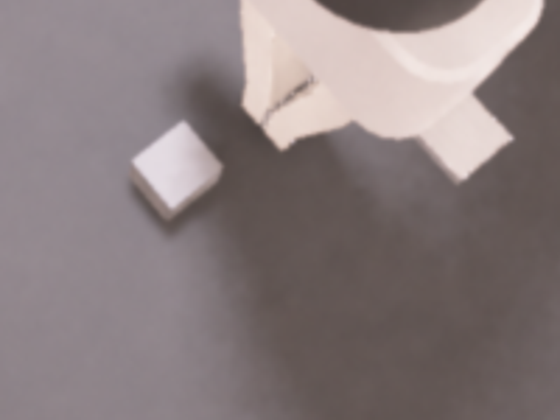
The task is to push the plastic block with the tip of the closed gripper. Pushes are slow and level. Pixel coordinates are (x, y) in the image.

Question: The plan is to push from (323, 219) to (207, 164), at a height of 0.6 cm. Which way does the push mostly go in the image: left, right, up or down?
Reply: left

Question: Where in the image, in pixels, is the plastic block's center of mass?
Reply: (175, 171)

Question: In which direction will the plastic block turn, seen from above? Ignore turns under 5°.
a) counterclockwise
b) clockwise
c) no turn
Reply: a
